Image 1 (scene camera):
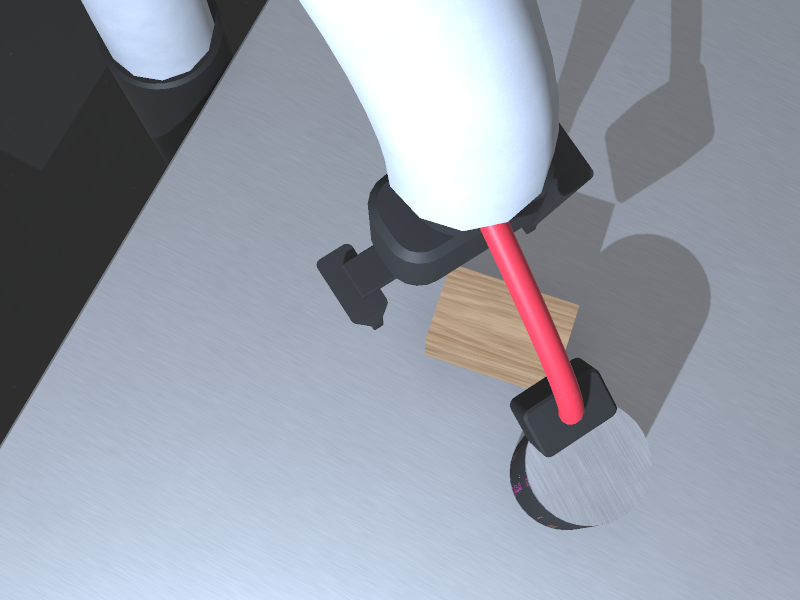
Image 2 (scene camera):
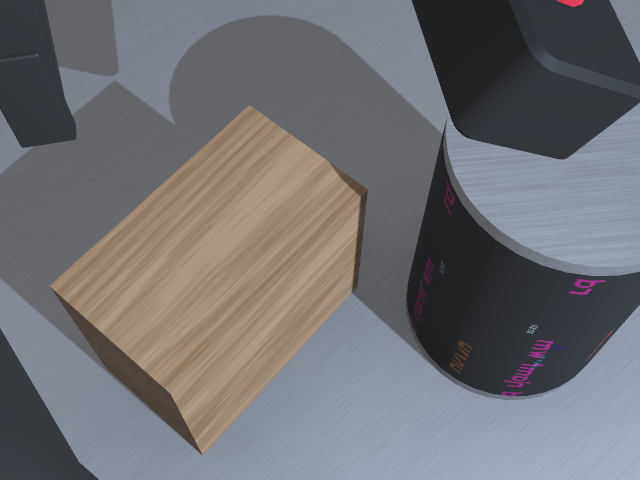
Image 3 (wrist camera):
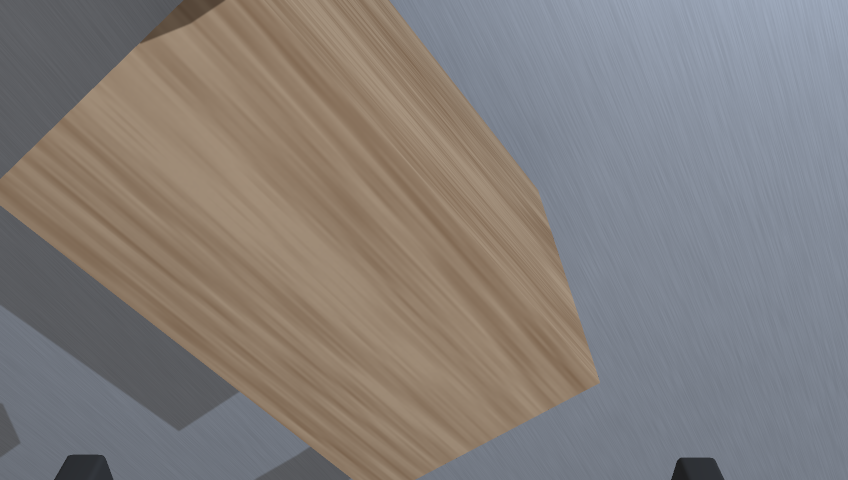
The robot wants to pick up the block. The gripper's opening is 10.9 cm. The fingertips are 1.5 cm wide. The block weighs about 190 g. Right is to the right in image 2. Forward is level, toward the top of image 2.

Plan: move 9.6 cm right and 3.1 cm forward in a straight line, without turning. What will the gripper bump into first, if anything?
Nothing
